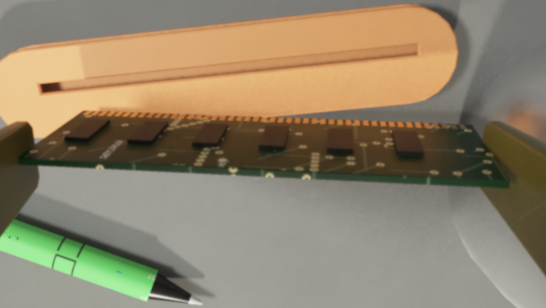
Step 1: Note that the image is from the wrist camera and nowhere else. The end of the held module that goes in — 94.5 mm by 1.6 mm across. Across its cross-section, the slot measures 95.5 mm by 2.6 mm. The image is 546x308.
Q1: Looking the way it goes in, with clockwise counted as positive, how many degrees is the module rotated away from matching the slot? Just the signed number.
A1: +7
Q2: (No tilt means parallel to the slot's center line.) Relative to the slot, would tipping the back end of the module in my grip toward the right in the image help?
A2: Yes
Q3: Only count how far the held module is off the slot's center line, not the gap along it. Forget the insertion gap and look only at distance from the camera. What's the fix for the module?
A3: Move it toward the camera.
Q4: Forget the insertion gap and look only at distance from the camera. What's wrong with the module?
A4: Too far from the camera.
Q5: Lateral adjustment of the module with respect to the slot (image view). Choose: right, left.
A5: Left
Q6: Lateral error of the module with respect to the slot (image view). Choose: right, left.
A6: Right
